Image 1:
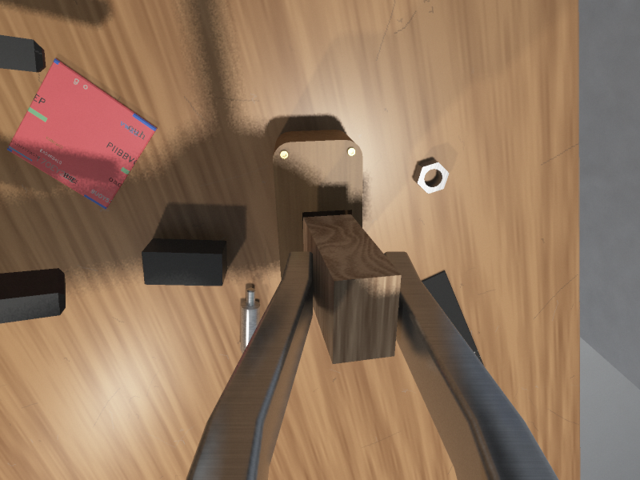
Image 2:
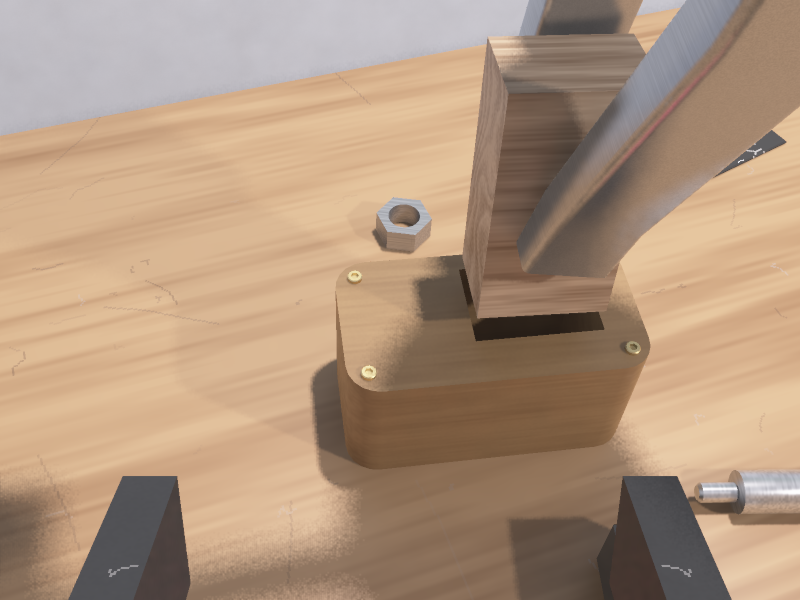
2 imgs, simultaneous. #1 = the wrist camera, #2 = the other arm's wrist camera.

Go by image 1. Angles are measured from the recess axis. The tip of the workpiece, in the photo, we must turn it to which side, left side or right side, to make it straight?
right
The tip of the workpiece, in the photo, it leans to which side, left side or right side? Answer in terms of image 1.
left
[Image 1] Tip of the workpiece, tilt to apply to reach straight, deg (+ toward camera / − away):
-2°
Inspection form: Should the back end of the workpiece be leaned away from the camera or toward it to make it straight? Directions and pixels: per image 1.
The back end should be leaned 2° toward the camera.
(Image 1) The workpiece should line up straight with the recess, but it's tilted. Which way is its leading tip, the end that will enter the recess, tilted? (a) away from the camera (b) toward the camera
b
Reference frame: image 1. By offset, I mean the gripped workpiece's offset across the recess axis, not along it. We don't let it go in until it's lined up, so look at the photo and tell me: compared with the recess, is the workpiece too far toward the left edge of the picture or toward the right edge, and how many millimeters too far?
Toward the left edge, 1.0 mm
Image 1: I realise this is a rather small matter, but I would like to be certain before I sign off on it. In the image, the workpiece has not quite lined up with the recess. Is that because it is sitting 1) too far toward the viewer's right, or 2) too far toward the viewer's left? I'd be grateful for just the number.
2
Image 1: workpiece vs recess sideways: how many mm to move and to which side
1.0 mm, right
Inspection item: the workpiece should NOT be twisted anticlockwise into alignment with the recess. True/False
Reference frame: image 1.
False
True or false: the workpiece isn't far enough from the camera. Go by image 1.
True
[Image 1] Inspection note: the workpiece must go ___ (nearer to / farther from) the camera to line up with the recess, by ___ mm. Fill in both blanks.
Farther from, 1.2 mm
